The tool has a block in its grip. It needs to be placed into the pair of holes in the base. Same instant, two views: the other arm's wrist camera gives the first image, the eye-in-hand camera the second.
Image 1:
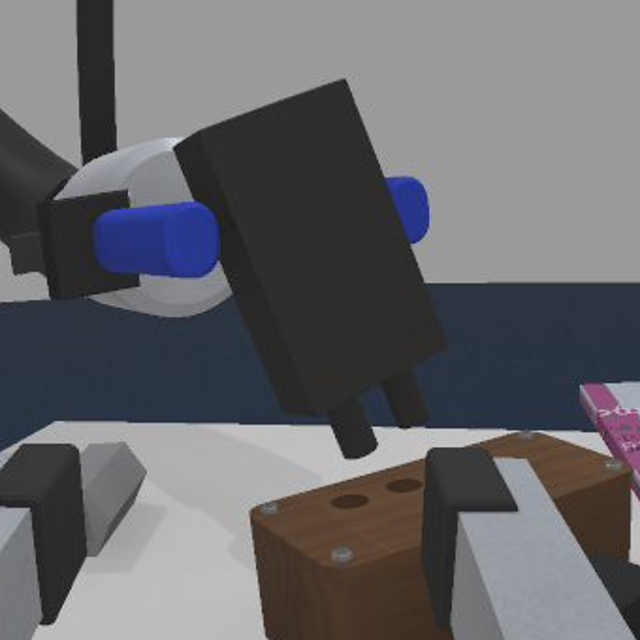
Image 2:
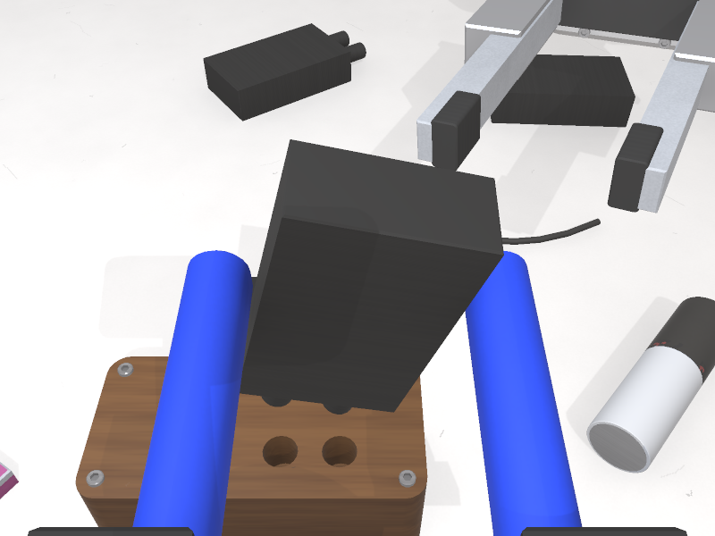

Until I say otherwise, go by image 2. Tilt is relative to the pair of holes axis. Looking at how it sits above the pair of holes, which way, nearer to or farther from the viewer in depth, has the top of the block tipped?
Toward the viewer
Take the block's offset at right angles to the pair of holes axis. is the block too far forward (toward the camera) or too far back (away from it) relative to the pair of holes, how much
too far back, 6.8 mm
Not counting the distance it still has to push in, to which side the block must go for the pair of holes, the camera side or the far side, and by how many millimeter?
To the camera side, 6.8 mm.
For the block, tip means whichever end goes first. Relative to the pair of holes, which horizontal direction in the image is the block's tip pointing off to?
Left
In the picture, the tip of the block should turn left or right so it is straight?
right
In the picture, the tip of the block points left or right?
left
